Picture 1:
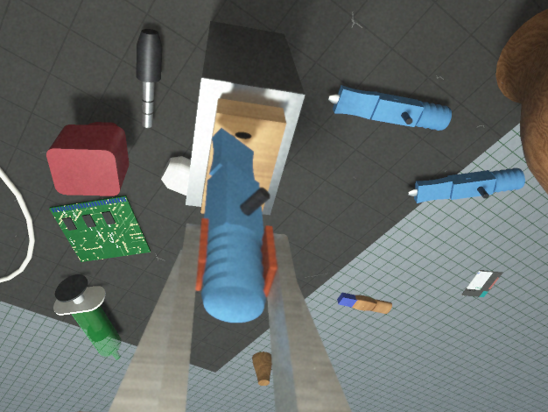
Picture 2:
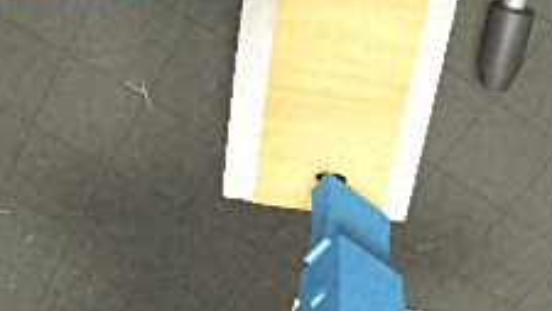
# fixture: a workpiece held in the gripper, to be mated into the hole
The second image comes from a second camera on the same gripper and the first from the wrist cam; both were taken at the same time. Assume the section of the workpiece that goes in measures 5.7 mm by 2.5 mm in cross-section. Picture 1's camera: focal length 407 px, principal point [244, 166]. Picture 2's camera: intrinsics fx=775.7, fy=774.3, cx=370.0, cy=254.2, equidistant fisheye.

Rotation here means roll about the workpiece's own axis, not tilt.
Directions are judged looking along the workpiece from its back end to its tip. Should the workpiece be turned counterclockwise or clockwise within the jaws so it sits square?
Counterclockwise
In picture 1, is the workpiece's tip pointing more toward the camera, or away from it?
Away
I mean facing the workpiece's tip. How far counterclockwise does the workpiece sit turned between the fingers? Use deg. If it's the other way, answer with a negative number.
+31
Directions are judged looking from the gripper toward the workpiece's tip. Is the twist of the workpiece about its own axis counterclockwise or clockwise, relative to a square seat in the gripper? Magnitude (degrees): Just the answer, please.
Clockwise, 31°
